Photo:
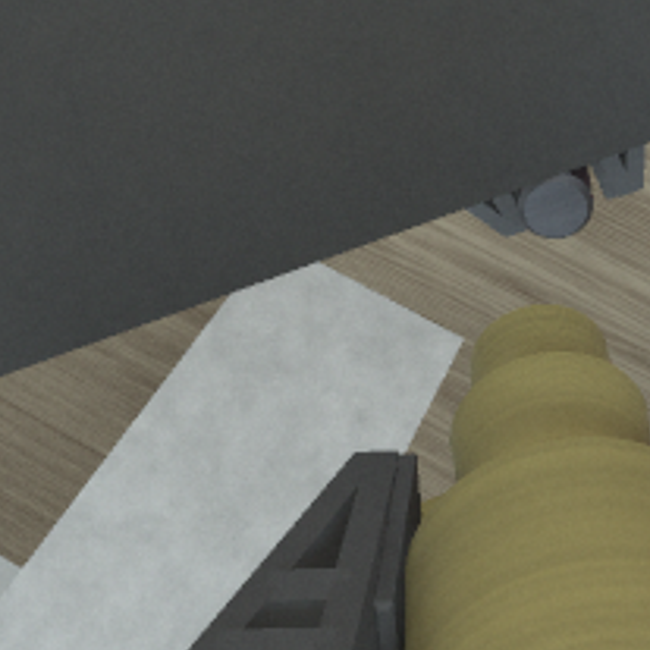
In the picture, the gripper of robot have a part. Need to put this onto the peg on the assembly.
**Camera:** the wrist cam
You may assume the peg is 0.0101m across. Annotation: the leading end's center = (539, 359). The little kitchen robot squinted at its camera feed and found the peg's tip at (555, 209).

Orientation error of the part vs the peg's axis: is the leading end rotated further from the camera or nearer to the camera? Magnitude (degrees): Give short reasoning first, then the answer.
Leading end at (539, 359)
30 mm back along its center line: (577, 614)
If it were straight, that would be at (551, 609)
The difference has a component of 7.5 px further from the camera
At about 9.24 px/mm, that's 7.5 / 9.24 = 0.8 mm
Its tail end leans asin(0.8 / 30) = 2° that way, so its leading end points nearer to the camera
Answer: Nearer, 2 degrees

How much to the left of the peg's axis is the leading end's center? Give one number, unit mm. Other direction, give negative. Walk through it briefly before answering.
Leading end at (539, 359), peg at (555, 209)
Gap along the axis ≈ 29.4 mm
Pushed straight on, it lands at (532, 209)
Its miss has a component of 23.7 px to the left
Scale that way ≈ 7.61 px/mm
Offset = 23.7 / 7.61 = 3.1 mm
Answer: 3.1

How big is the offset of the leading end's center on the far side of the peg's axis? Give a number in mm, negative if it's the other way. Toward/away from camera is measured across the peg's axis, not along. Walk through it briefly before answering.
Leading end at (539, 359), peg at (555, 209)
Gap along the axis ≈ 29.4 mm
Pushed straight on, it lands at (532, 209)
Its miss has a component of 1.7 px nearer to the camera
Scale that way ≈ 6.6 px/mm
Offset = 1.7 / 6.6 = 0.3 mm
Answer: -0.3

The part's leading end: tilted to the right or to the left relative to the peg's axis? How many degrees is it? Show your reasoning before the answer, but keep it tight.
Leading end at (539, 359)
30 mm back along its center line: (577, 614)
If it were straight, that would be at (551, 609)
The difference has a component of 26.3 px to the right
At about 12.41 px/mm, that's 26.3 / 12.41 = 2.1 mm
Its tail end leans asin(2.1 / 30) = 4° that way, so its leading end points to the left
Answer: Left, 4 degrees
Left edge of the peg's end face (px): (524, 212)
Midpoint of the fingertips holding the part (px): (574, 483)
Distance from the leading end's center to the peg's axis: 3.1 mm
